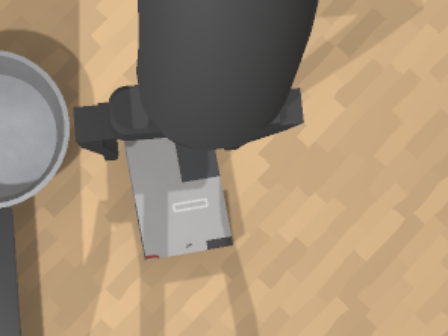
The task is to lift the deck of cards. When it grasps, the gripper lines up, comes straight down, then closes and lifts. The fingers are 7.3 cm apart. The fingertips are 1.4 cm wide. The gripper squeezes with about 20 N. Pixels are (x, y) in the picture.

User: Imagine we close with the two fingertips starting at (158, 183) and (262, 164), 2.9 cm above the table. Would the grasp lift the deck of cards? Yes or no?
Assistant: No
